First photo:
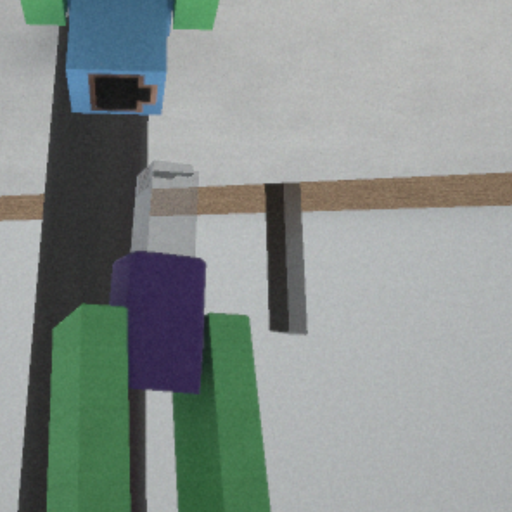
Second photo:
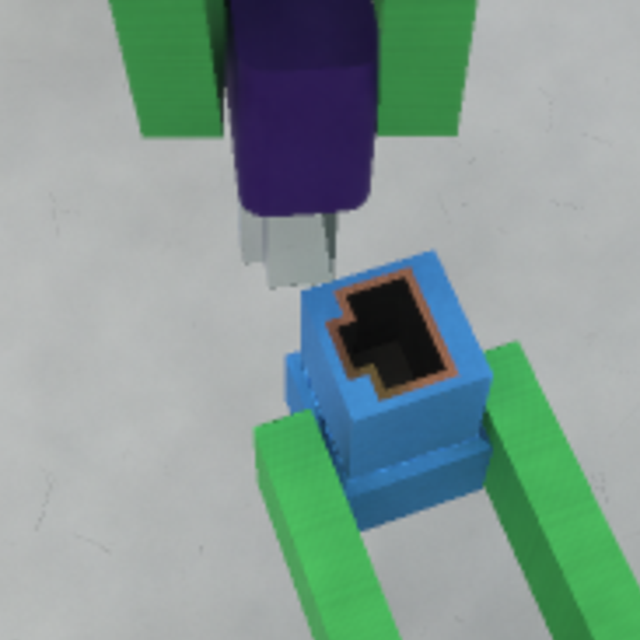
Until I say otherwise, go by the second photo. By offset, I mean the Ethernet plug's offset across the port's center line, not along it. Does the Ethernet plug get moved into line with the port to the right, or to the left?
right

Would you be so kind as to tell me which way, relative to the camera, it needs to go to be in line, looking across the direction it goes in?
Toward the camera

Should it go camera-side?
Yes.

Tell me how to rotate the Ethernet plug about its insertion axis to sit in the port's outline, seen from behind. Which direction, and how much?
Counterclockwise, 12.7 degrees

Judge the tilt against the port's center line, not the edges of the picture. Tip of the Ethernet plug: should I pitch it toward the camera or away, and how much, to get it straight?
Away, 6.2°
